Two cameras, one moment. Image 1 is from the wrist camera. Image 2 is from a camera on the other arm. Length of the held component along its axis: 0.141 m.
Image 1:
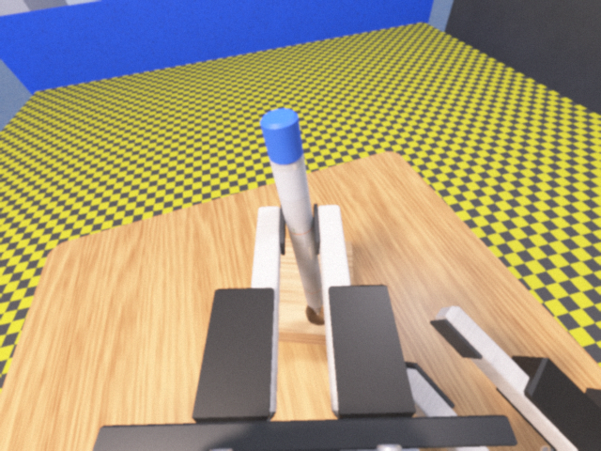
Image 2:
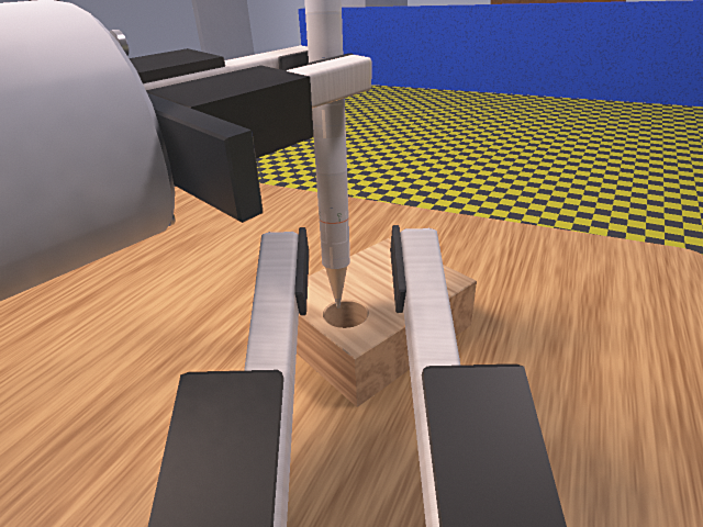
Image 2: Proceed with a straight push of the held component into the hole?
Not yet. Swing the held component's upper end 5° to the near side, pivoting on its lower end. Move the held component 3.1 mm right. Then slide it straight in.
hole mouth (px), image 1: [319, 311]
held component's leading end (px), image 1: [318, 314]
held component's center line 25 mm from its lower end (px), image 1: [315, 297]
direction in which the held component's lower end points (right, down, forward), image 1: [0.14, 0.67, 0.73]
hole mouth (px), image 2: [345, 313]
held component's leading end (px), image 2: [338, 307]
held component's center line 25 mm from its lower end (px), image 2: [335, 255]
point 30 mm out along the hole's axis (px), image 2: [342, 255]
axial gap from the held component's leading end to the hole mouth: 5.0 mm
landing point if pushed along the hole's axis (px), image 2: [339, 316]
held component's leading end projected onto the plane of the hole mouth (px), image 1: [318, 316]
